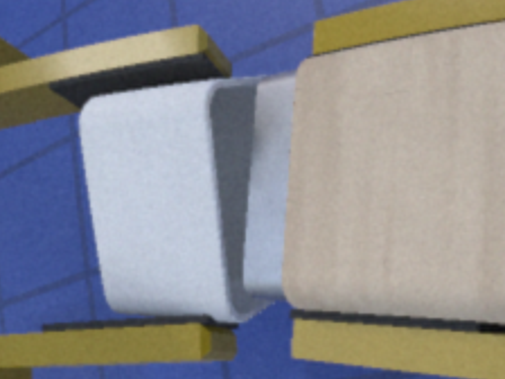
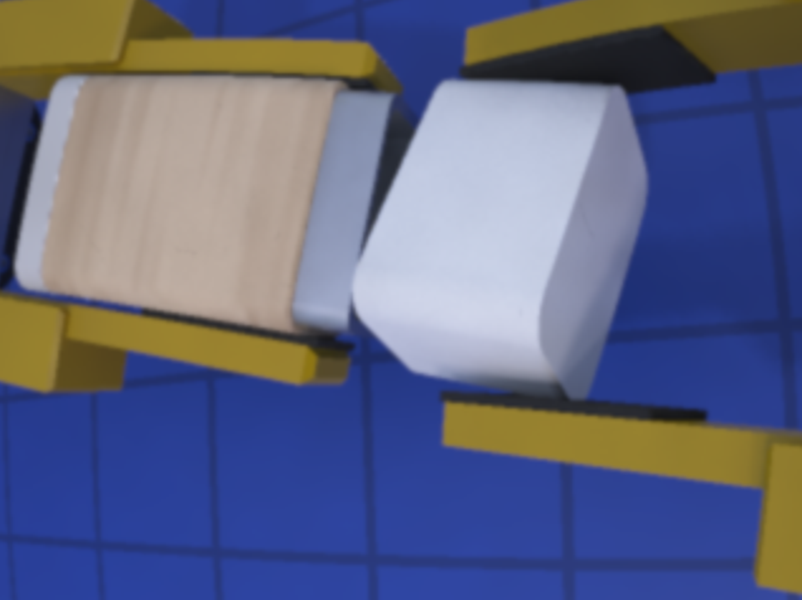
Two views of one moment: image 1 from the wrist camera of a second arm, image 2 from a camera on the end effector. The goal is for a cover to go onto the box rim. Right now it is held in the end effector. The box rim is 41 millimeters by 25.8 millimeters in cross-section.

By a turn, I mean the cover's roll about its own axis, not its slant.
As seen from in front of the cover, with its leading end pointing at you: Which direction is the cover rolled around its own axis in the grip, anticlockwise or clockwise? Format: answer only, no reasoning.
anticlockwise
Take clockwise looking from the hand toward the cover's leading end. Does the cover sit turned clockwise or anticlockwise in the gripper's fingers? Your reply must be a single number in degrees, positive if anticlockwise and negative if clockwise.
-22.3
